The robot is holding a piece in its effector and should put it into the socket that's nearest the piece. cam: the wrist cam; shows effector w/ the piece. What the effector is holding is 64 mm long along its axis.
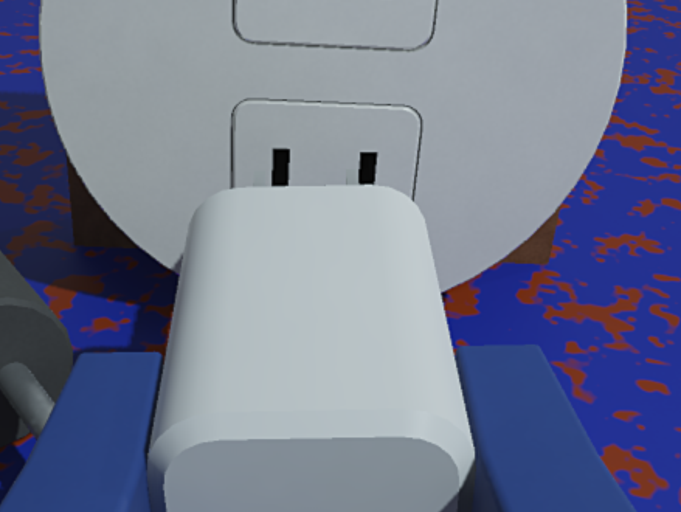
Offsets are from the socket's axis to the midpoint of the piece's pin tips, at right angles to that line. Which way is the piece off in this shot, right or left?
It's off to the left.
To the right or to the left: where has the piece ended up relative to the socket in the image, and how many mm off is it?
To the left, 2.6 mm
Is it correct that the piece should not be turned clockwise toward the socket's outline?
No
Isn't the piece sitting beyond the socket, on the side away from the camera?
No
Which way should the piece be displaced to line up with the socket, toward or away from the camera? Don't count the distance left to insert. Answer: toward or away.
away
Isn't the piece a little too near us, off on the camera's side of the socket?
Yes
